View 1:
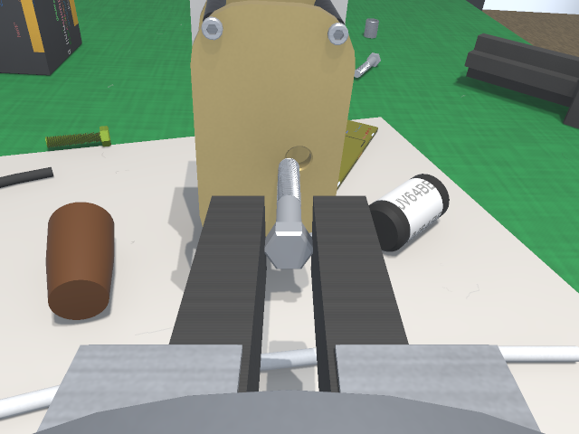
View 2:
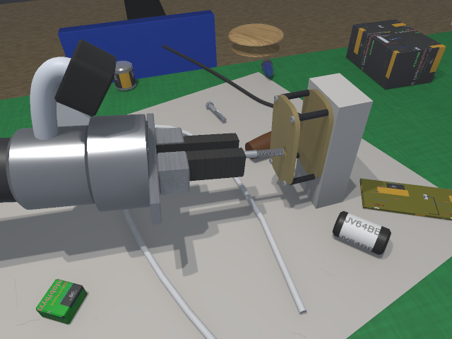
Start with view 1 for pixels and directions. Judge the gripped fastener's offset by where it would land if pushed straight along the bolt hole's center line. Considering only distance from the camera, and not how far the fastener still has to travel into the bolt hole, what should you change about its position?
Move it closer to the camera
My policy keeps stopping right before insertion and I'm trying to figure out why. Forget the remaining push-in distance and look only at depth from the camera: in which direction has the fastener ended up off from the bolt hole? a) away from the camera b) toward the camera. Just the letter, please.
a
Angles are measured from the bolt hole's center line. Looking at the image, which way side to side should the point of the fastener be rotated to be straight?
Left
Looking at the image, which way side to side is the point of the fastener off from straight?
Right
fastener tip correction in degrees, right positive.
-3
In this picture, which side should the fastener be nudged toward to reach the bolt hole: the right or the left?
It should be nudged toward the right.
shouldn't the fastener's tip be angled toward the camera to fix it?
yes
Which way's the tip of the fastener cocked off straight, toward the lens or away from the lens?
Away
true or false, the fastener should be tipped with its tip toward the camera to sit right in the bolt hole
true
